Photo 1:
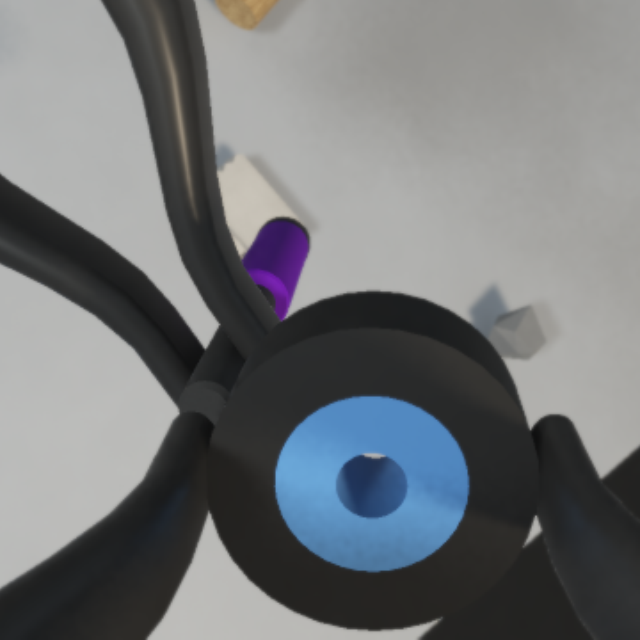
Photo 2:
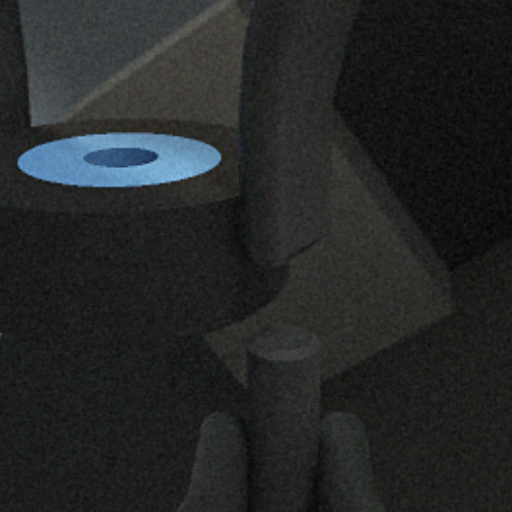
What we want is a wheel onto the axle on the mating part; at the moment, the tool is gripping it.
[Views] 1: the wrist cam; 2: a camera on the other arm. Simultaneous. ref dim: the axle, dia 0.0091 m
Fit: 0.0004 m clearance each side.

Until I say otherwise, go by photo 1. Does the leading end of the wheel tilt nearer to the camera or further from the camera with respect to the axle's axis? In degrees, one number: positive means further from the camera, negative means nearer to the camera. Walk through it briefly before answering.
If it were straight, the wheel would be seen about 28° from end-on
It's seen about 27° from end-on
Its rear end leans 28 - 27 = 1° nearer to the camera, so its leading end points further from the camera
Answer: 1

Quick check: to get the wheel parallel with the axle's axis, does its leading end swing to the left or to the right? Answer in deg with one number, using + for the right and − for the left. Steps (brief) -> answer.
Leading end at [375, 428]
10 mm back along its center line: [373, 461]
If it were straight, that would be at [374, 461]
The difference has a component of 1.4 px to the left
At about 6.81 px/mm, that's 1.4 / 6.81 = 0.2 mm
Its rear end leans asin(0.2 / 10) = 1° that way, so its leading end points to the right
Answer: -1

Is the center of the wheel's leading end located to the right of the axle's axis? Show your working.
Leading end at [375, 428], axle at [205, 409]
Gap along the axis ≈ 1.9 mm
Pushed straight on, it lands at [375, 423]
Its miss has a component of 168.7 px to the right
Scale that way ≈ 6.25 px/mm
Offset = 168.7 / 6.25 = 27.0 mm
Answer: Yes
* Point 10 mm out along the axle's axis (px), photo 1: [190, 440]
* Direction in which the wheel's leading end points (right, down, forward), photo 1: [0.03, -0.22, 0.98]
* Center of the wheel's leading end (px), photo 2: [124, 272]
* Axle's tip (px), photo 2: [283, 336]
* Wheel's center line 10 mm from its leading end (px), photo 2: [122, 204]
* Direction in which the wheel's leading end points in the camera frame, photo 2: [-0.02, 0.96, 0.27]
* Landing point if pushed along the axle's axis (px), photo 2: [125, 285]
